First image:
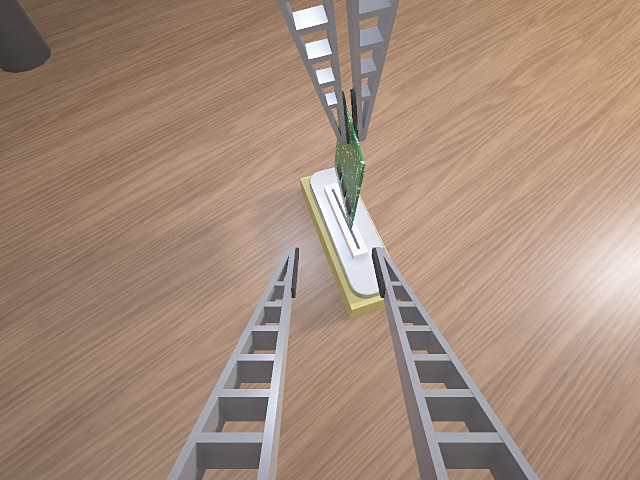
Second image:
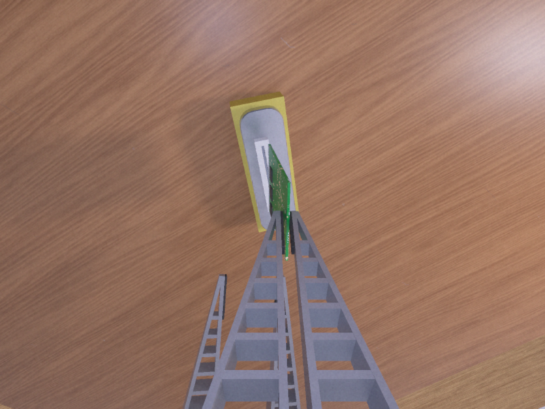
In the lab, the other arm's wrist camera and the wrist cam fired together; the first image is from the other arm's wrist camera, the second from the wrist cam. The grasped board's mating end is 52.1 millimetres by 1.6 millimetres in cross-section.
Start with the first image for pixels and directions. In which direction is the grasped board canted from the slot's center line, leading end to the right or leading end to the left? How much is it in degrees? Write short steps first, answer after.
Leading end at [342, 196]
50 mm back along its center line: [351, 139]
If it were straight, that would be at [348, 140]
The difference has a component of 2.4 px to the right
At about 1.85 px/mm, that's 2.4 / 1.85 = 1.3 mm
Its rear end leans asin(1.3 / 50) = 1° that way, so its leading end points to the left
=> left, 1°
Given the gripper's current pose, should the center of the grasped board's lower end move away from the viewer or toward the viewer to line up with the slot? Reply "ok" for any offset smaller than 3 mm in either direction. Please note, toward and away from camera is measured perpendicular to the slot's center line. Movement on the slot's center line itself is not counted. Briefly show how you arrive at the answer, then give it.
The first image: leading end at [342, 196], slot at [344, 217]
The second image: leading end at [269, 178], slot at [268, 178]
Let g be the gap along the axis, d the offset away from the first image's camera, and s the offset to the right in the first image
s ≈ -3.3 mm
In the first image it looks 13.6 mm out along the axis: 0.56 g + 0.83 d + 0.01 s = 13.6
In the second image it looks 0.7 mm out along the axis: 0.47 g - 0.75 d + 0.48 s = 0.7
Solving: g = 15.0 mm, d = 6.3 mm
=> toward
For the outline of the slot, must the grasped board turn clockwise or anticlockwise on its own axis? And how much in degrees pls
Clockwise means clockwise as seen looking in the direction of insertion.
anticlockwise, 9°
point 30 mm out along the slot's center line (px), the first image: [348, 190]
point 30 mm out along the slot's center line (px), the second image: [274, 197]
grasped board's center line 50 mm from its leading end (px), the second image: [284, 217]
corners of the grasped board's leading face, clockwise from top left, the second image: [268, 144], [270, 144], [270, 208], [268, 209]
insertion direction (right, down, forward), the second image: [-0.16, -0.52, 0.84]
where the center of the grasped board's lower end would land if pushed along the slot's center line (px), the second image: [266, 169]
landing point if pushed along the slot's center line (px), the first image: [341, 209]
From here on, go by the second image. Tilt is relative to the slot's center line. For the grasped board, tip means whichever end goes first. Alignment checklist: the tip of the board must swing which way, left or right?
right
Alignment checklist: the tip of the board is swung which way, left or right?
left
